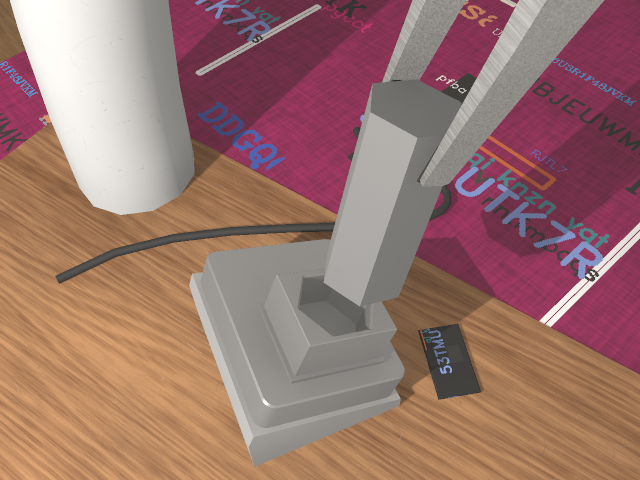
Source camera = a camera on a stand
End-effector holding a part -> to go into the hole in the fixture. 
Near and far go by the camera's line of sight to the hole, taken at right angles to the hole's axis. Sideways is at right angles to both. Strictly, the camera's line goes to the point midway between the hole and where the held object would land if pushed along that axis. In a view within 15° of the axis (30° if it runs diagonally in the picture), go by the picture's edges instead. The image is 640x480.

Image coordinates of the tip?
(362, 274)

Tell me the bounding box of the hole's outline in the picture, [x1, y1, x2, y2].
[300, 272, 371, 333]

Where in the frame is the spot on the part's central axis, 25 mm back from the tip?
(375, 232)

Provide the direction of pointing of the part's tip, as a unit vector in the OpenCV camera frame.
[-0.18, 0.71, 0.69]

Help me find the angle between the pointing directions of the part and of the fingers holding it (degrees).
10

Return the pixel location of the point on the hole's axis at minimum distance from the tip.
(351, 272)

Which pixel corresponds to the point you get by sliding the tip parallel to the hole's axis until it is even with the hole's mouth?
(346, 303)

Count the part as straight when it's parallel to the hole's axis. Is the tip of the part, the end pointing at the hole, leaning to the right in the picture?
Yes

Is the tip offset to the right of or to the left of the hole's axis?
right

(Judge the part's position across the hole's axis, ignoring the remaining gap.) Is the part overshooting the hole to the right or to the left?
right

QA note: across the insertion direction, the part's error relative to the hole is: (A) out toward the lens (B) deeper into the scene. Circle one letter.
B

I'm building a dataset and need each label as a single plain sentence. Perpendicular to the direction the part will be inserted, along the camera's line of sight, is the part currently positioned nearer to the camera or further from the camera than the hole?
It is positioned further from the camera.

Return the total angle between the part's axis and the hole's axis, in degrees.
7

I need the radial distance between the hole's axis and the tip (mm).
5
